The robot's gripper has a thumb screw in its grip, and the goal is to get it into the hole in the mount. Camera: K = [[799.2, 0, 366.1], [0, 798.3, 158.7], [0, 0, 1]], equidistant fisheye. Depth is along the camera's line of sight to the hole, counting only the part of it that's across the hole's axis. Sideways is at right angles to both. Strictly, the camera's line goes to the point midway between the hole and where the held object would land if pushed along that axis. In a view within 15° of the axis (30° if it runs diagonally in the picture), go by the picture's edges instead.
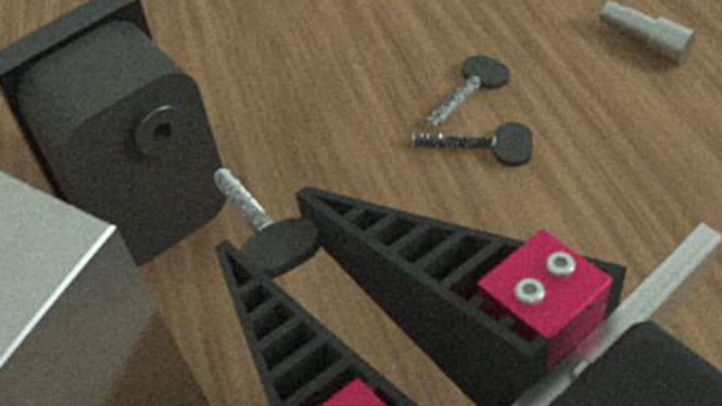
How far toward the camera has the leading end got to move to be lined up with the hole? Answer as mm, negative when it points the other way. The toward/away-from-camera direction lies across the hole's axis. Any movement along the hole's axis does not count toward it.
-1.1
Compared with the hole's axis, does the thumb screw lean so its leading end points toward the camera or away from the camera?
Away
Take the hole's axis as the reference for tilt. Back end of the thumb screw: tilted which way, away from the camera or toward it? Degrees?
Toward the camera, 13.3°
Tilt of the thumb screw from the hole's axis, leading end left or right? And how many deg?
Right, 3.5 degrees
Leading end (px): (222, 176)
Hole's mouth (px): (162, 132)
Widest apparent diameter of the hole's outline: 22 px
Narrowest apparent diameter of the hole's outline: 16 px
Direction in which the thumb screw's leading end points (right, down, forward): [-0.51, -0.44, 0.74]
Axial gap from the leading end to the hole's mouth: 27.6 mm
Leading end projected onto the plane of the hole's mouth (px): (169, 122)
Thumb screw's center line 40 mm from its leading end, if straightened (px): (319, 273)
